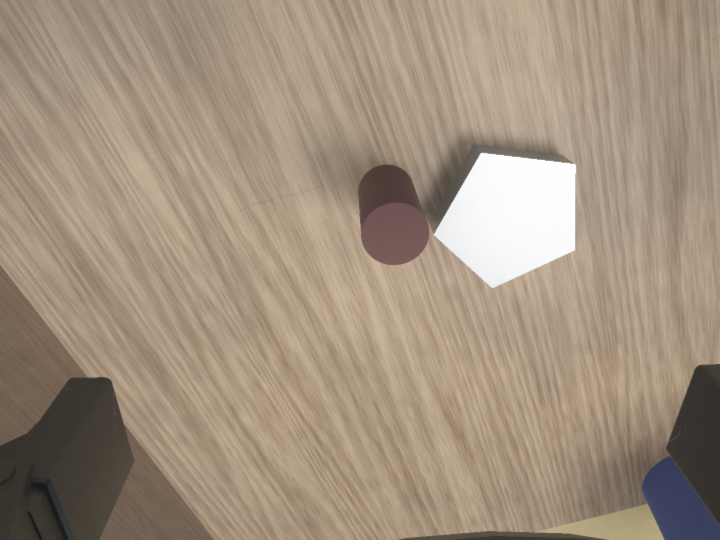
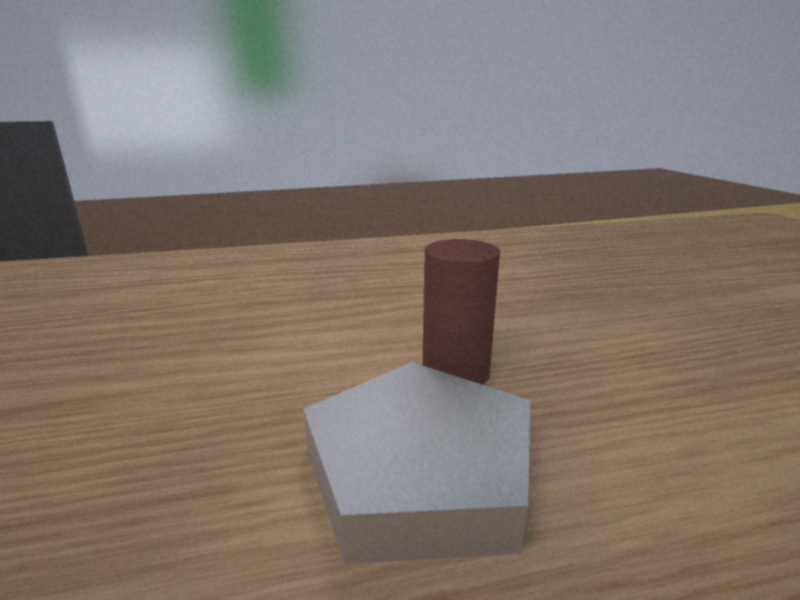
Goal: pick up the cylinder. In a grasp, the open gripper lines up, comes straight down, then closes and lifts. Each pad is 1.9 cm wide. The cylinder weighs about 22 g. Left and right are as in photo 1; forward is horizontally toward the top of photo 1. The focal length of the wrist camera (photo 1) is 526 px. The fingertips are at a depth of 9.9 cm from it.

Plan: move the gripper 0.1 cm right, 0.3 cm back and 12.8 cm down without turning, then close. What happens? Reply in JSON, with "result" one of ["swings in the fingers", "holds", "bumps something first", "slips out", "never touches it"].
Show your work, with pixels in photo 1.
Open fingertips: (244, 198) and (501, 195)
Their height above the table: 2.5 cm
Way in: clear.
The fingers overlap it by 2.3 cm from their tips.
Width at the pads: 2.4 cm
Once gripped, the pads press on it head-on.
Weight: about 22 g
Center of mass: (390, 211), 0.6 cm horizontally from the middle of where it's gripped
The pads can hold that.
Answer: {"result": "holds"}

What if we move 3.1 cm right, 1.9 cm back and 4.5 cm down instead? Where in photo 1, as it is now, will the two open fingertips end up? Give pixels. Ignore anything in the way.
(309, 353) and (677, 346)
